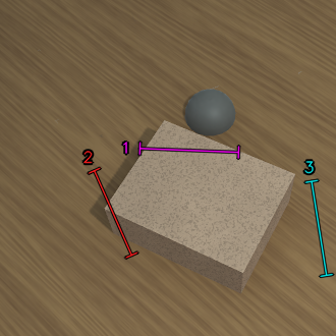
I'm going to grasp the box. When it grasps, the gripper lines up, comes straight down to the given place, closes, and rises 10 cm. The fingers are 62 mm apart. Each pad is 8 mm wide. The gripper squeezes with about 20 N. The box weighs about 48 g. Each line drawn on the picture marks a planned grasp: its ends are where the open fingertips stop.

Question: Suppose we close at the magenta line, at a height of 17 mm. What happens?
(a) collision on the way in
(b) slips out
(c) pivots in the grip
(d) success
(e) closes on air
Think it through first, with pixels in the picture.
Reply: Open fingertips: [139, 148] and [238, 152]
Way in: clear.
The fingers overlap it by 14 mm from their tips.
They meet a corner or a slope.
That's too steep for friction to hold.
Answer: b
